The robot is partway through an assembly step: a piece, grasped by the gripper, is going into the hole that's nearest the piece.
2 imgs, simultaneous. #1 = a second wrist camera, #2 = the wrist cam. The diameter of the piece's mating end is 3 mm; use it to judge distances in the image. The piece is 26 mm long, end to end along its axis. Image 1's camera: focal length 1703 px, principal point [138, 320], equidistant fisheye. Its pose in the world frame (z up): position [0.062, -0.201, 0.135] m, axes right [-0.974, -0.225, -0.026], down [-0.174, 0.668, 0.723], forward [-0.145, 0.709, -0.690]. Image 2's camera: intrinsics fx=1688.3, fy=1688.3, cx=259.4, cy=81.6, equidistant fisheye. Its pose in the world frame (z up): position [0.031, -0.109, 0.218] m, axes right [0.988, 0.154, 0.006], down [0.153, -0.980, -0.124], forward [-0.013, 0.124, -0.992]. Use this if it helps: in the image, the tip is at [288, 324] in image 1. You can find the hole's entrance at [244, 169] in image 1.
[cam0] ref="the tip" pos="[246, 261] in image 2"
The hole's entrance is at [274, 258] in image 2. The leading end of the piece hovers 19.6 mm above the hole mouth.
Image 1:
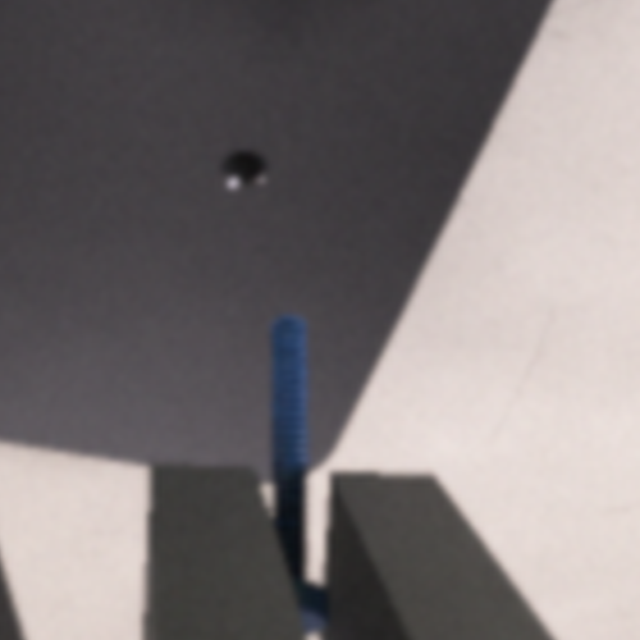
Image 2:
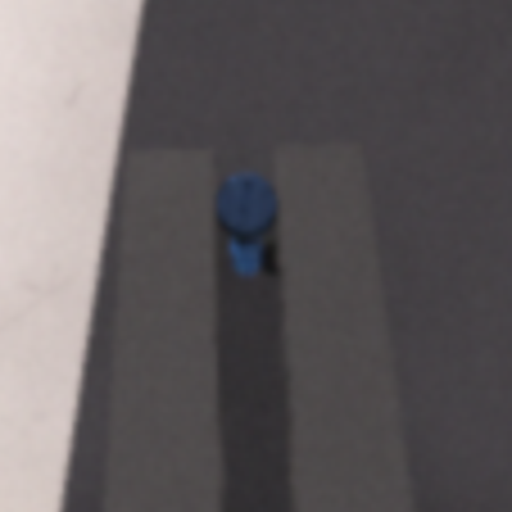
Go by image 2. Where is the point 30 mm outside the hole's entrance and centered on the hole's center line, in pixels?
[278, 251]
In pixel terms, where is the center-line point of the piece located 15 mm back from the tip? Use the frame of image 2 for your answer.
[246, 230]
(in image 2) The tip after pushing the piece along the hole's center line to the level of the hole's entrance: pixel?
[246, 264]
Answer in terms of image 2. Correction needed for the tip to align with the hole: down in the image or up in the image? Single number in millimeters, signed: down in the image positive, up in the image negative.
-1
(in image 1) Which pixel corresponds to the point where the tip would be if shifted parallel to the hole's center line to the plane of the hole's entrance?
[280, 165]
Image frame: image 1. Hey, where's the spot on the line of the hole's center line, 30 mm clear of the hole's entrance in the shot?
[250, 426]
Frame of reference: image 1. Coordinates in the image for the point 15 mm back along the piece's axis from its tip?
[289, 488]
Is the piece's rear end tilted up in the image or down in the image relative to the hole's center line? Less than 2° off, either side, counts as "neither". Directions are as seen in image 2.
up
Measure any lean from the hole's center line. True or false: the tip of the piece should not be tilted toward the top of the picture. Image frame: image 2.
False
